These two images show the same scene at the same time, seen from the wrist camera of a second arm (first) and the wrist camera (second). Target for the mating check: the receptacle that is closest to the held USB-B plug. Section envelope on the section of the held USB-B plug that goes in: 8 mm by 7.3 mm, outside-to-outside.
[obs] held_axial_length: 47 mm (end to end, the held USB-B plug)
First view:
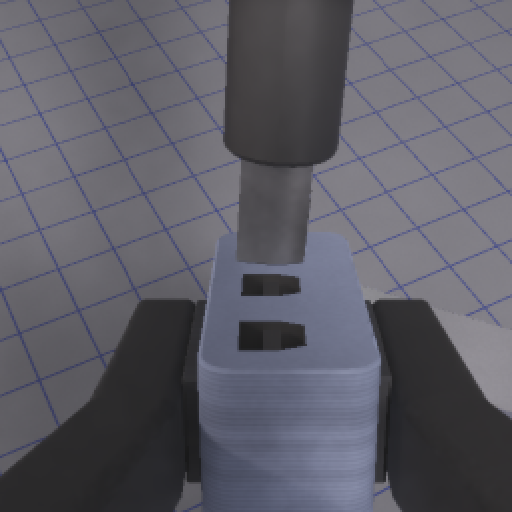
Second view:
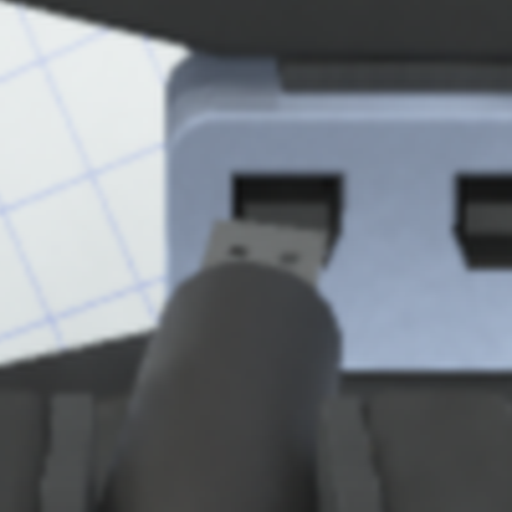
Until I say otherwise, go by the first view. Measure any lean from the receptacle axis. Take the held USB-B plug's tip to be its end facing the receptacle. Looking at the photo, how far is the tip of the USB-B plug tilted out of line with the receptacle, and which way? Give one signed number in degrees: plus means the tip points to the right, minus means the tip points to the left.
-4°

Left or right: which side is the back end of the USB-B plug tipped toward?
Right

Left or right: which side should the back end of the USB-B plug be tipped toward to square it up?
Left

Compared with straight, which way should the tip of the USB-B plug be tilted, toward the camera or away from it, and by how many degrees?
Toward the camera, 7°

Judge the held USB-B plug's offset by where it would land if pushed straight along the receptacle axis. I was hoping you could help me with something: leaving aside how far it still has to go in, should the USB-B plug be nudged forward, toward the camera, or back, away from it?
back

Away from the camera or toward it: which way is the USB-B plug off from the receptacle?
toward

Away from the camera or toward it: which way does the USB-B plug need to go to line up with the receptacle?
away

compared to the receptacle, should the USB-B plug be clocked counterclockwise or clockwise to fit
counterclockwise

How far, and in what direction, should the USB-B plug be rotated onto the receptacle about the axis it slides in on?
5 degrees counterclockwise
